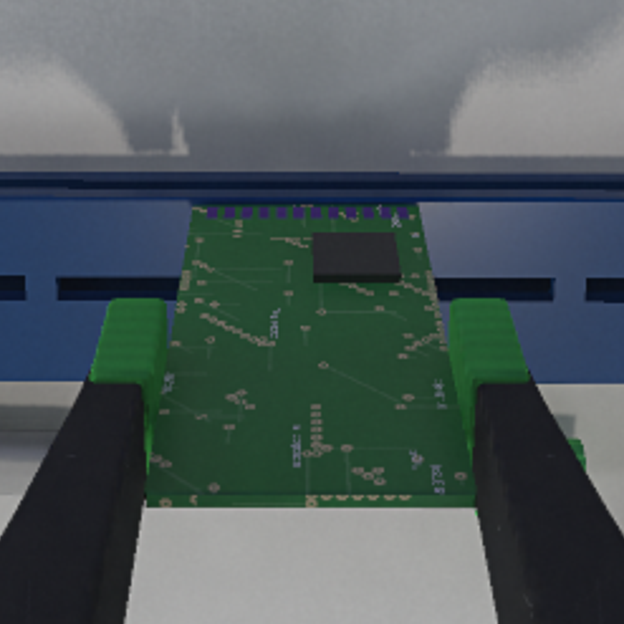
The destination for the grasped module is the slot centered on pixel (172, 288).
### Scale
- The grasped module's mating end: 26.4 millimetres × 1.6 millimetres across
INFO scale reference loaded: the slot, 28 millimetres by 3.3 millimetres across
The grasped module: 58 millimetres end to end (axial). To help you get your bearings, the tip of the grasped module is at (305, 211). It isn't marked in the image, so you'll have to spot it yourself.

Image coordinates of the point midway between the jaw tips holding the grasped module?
(308, 355)

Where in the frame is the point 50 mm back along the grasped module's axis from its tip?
(309, 443)

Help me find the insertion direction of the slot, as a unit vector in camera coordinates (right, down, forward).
[0.01, -0.37, 0.93]

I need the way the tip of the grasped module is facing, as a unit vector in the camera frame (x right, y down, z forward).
[0.00, -0.40, 0.92]

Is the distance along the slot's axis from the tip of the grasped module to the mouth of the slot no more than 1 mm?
yes

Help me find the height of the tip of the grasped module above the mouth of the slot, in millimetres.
0.3 mm

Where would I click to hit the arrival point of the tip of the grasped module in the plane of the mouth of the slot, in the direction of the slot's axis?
(305, 210)

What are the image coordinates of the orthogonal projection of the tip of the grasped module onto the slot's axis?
(172, 289)

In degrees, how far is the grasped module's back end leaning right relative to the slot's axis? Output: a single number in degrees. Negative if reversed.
1

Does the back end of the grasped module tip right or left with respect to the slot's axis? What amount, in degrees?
right, 1°

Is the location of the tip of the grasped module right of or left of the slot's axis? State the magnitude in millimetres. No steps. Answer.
right, 14.5 mm

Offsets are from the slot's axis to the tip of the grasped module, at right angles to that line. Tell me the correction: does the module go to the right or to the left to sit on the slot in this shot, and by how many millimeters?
To the left, 14.5 millimeters

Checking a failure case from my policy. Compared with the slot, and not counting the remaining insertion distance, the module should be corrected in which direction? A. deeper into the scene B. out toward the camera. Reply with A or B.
A

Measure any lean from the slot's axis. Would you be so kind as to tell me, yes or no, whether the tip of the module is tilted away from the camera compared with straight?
No

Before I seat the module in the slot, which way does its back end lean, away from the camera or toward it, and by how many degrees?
Away from the camera, by 2 degrees.
